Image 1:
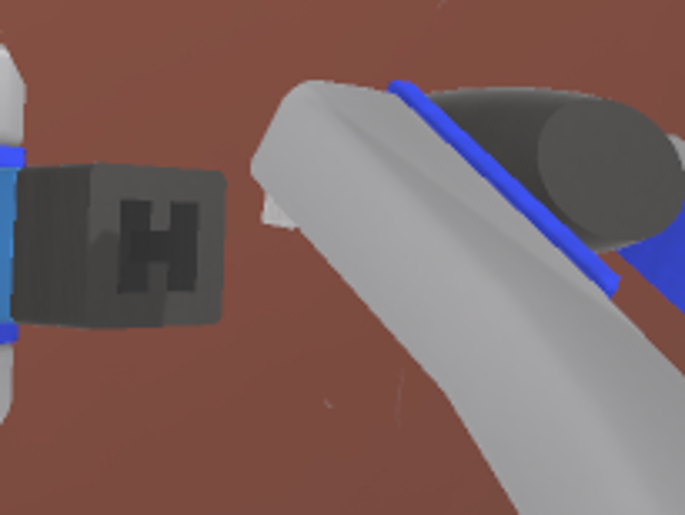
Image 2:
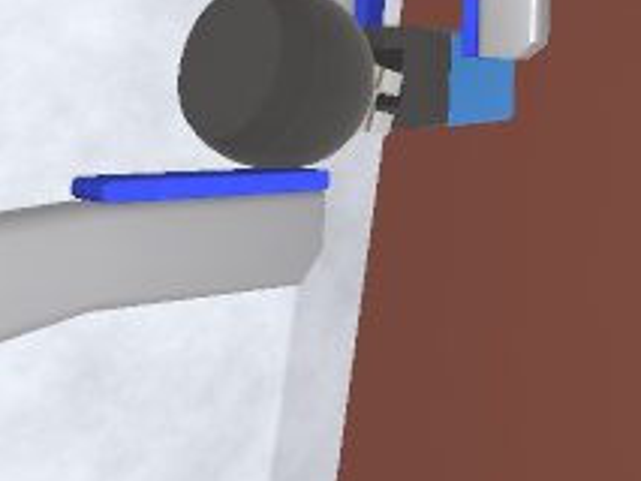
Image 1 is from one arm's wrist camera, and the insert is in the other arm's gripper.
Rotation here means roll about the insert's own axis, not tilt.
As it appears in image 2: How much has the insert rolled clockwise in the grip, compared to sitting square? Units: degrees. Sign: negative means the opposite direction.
+9
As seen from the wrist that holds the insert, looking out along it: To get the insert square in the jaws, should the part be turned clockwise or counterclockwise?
Counterclockwise
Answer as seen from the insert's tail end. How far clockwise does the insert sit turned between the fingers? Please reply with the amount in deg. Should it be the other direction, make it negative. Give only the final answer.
+9
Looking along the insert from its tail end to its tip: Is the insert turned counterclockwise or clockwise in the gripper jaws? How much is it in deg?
9° clockwise
